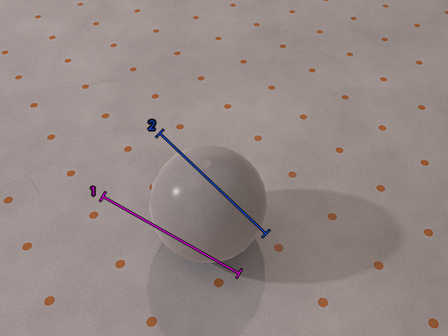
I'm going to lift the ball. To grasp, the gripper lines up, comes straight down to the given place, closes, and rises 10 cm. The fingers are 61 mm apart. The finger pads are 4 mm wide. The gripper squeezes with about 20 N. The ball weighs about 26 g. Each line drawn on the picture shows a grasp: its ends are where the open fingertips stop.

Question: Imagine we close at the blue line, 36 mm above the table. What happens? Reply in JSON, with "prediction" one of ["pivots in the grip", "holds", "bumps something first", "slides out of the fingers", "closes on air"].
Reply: {"prediction": "slides out of the fingers"}
